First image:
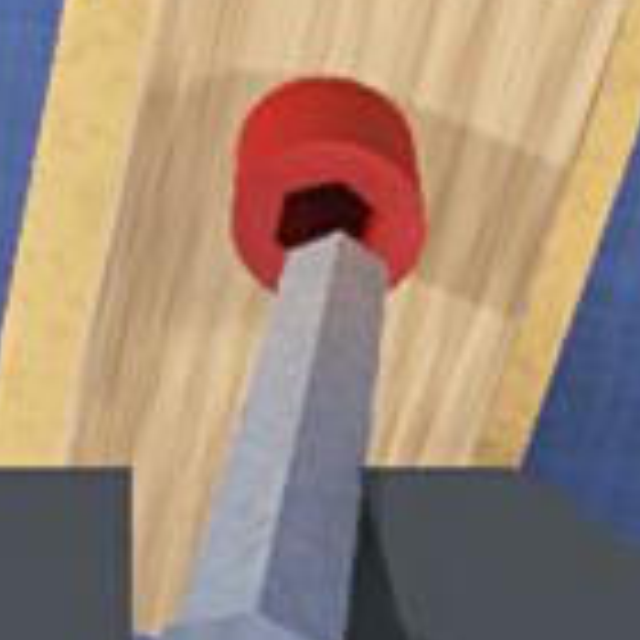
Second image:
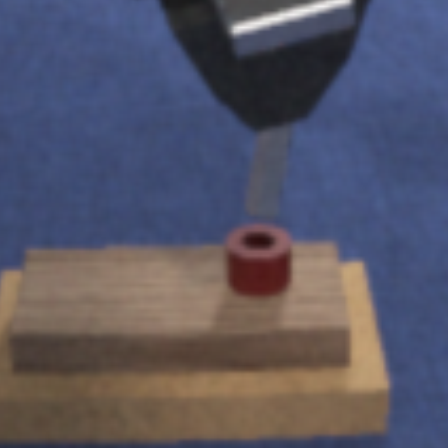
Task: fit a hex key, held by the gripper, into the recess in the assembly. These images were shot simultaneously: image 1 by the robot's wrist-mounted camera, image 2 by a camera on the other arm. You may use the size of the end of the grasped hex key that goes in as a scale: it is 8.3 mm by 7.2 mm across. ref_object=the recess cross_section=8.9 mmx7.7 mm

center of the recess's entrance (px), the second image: [258, 241]
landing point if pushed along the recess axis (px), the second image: [261, 242]

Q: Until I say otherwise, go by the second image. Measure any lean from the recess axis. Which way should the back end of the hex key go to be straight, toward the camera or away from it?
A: Toward the camera, by 9°.

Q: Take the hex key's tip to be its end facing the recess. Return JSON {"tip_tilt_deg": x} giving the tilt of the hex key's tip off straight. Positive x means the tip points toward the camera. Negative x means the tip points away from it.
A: {"tip_tilt_deg": 9}
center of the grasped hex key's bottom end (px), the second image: [261, 213]
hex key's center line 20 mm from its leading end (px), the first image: [309, 420]
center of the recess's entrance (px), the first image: [327, 227]

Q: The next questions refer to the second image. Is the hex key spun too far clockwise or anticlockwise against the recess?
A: anticlockwise

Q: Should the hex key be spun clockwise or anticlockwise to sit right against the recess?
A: clockwise
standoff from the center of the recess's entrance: 8 mm
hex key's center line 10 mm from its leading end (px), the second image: [268, 173]

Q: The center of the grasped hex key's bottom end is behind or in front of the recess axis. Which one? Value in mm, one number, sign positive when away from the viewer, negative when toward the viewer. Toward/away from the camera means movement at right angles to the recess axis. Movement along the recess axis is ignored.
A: 0

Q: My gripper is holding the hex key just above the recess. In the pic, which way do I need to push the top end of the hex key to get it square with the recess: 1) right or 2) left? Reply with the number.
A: 2

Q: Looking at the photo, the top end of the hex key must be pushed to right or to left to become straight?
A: left
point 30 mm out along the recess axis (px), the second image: [258, 126]
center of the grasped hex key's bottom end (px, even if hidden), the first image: [337, 283]
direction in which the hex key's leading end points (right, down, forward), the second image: [-0.15, 0.96, 0.22]
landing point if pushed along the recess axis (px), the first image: [335, 223]
